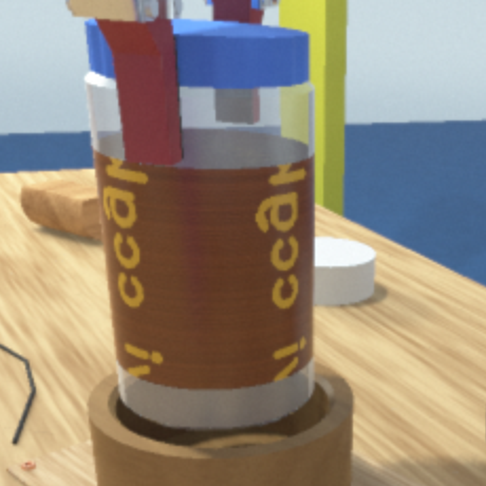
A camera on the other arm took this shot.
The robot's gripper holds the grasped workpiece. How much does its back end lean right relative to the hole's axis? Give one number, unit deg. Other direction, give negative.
0
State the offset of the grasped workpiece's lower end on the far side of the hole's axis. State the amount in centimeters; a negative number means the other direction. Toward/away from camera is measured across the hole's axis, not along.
-0.10
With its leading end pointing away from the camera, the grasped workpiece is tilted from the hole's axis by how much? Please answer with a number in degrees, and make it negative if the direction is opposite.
0
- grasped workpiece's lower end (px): (219, 390)
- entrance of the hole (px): (224, 395)
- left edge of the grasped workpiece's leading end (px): (127, 393)
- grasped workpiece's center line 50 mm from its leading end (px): (211, 242)
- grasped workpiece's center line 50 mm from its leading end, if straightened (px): (212, 242)
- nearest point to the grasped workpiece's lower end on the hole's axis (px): (224, 389)
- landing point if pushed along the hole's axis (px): (219, 397)
